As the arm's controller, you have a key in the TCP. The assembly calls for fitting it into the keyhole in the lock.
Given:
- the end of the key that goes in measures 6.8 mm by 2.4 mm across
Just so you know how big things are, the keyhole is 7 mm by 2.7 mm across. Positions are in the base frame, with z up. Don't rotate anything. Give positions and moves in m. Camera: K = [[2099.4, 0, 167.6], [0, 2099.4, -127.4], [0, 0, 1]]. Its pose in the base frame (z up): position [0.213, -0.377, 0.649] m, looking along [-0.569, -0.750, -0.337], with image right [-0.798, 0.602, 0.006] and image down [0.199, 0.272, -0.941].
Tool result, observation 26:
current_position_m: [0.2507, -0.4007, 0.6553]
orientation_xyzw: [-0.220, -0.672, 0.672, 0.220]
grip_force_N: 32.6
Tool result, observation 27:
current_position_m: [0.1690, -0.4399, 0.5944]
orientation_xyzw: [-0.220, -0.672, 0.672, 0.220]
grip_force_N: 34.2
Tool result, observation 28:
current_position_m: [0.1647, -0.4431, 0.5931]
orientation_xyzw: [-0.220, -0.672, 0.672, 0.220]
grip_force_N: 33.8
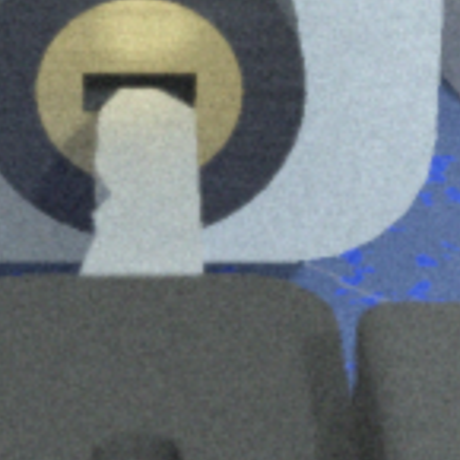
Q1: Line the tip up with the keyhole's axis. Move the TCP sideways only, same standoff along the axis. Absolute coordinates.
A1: [0.1646, -0.4430, 0.5931]
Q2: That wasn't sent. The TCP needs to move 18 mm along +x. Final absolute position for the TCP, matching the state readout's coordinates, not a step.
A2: [0.1827, -0.4431, 0.5931]
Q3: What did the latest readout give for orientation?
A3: [-0.220, -0.672, 0.672, 0.220]
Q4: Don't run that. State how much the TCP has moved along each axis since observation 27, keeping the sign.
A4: [-0.0043, -0.0032, -0.0013]
